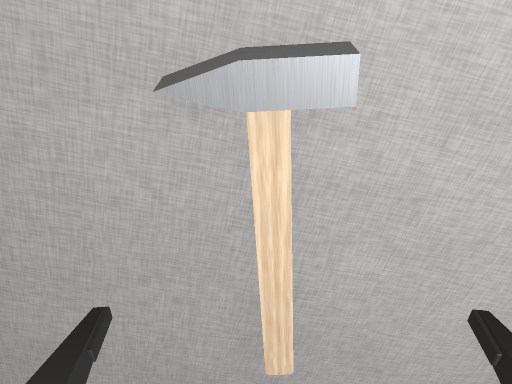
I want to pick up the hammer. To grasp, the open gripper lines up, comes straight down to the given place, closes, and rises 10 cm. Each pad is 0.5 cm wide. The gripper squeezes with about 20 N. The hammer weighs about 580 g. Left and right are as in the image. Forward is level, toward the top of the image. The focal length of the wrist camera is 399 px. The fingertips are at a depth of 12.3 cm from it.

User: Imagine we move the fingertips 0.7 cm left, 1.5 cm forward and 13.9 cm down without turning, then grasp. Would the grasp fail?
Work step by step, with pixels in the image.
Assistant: Open fingertips: (168, 104) and (358, 105)
Their height above the table: 1.0 cm
Way in: clear.
The fingers overlap it by 1.7 cm from their tips.
Width at the pads: 3.0 cm
Once gripped, the pads press on it head-on.
Weight: about 580 g
Center of mass: (273, 109), 0.7 cm horizontally from the middle of where it's gripped
The pads can hold that.
Answer: No
